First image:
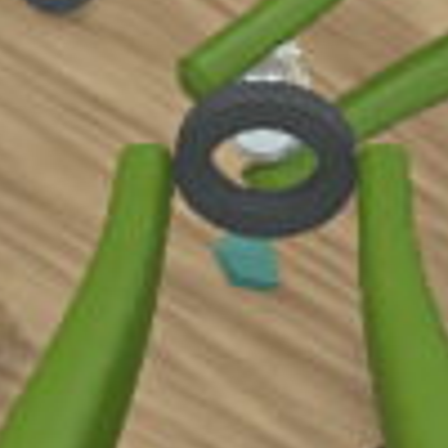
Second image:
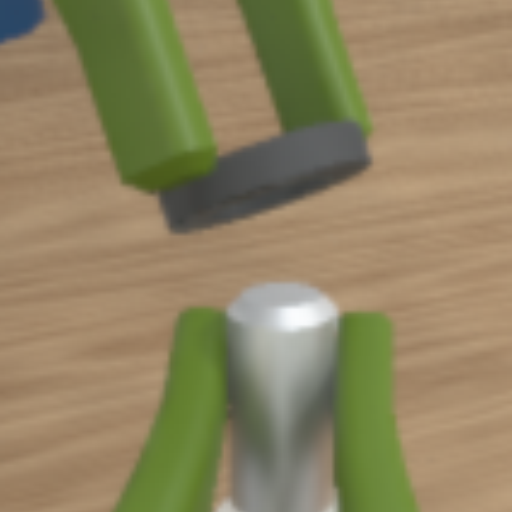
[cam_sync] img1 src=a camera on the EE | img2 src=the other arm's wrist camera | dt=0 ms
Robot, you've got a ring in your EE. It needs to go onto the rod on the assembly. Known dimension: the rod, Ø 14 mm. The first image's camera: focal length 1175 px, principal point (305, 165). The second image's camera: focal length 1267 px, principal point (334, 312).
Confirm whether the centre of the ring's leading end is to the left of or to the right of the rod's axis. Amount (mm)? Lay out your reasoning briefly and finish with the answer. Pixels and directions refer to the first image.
Leading end at (266, 150), rod at (264, 122)
Gap along the axis ≈ 12.0 mm
Pushed straight on, it lands at (263, 132)
Its miss has a component of 1.1 px to the left
Scale that way ≈ 6.35 px/mm
Offset = 1.1 / 6.35 = 0.2 mm
Answer: Left, 0.2 mm

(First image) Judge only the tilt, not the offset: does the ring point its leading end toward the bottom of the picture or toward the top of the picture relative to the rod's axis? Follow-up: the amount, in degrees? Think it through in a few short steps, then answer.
Leading end at (266, 150)
10 mm back along its center line: (263, 196)
If it were straight, that would be at (269, 167)
The difference has a component of 31.1 px toward the bottom of the picture
At about 6.88 px/mm, that's 31.1 / 6.88 = 4.5 mm
Its rear end leans asin(4.5 / 10) = 27° that way, so its leading end points toward the top of the picture
Answer: Up, 27°
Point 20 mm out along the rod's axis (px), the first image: (269, 152)
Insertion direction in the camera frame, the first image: [-0.07, -0.25, 0.97]
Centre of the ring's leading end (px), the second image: (271, 199)
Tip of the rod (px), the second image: (281, 294)
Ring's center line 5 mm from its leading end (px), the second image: (258, 160)
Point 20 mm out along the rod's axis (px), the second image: (281, 136)
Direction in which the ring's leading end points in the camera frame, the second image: [0.32, 0.95, -0.01]
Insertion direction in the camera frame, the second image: [-0.01, 0.95, 0.32]
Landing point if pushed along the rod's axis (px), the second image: (272, 292)
